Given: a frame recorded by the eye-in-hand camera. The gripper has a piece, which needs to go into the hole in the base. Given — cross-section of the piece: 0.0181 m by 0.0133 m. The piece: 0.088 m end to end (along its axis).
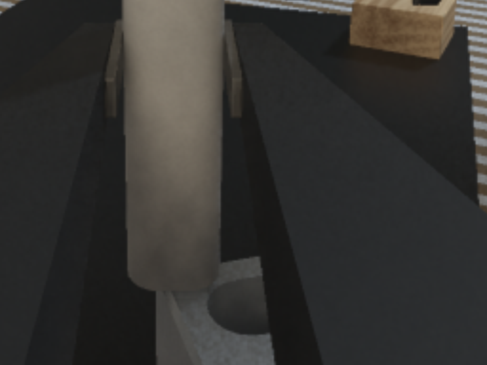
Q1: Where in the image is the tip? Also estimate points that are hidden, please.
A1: (173, 269)
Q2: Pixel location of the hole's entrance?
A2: (260, 303)
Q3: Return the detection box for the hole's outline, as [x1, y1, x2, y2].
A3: [207, 275, 315, 334]
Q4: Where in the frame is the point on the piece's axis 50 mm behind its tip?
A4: (173, 32)
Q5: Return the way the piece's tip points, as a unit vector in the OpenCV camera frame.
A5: [0.00, 0.95, 0.31]
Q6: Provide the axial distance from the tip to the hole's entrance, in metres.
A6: 0.0012 m
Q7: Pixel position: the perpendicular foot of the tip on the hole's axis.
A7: (261, 298)
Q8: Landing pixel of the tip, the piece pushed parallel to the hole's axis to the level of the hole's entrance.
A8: (173, 274)
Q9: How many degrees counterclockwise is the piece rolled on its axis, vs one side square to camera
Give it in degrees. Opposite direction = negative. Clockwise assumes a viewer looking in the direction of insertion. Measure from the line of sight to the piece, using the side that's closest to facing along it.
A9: 0.0
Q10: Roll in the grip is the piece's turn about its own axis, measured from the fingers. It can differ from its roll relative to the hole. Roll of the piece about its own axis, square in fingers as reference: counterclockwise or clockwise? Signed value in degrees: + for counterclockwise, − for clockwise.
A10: 0.0
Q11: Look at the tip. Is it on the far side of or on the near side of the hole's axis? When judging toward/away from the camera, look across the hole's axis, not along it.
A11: far side
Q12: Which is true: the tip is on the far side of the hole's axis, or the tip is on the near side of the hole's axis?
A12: far side
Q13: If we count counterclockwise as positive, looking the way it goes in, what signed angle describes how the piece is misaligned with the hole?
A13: -15.9°
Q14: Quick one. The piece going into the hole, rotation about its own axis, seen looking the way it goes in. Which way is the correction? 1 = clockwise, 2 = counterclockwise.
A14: 2
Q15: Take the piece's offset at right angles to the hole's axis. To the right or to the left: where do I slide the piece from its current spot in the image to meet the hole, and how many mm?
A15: To the right, 17.0 mm
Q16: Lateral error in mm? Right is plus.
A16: -17.0 mm
